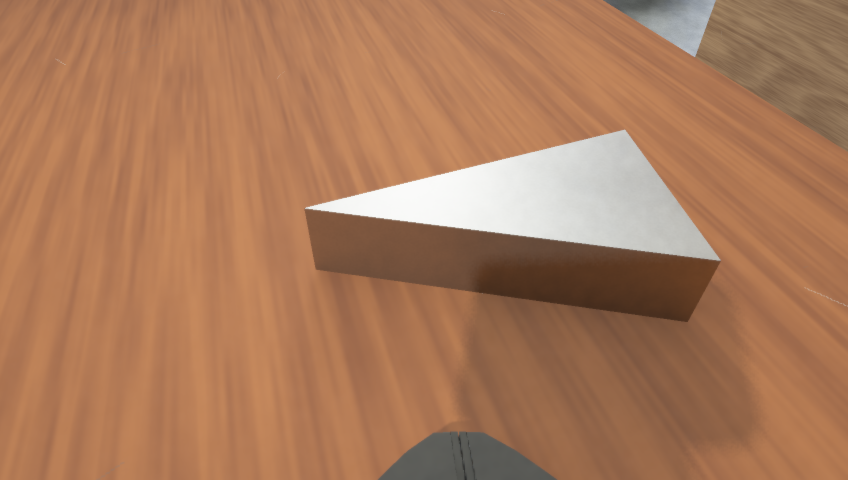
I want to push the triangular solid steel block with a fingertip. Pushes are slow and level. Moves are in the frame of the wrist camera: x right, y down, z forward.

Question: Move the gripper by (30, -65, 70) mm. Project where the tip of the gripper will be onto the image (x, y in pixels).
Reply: (526, 196)

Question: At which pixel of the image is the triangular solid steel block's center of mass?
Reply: (543, 224)

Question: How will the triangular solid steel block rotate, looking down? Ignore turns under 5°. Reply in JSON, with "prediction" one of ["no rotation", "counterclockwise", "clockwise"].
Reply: {"prediction": "clockwise"}
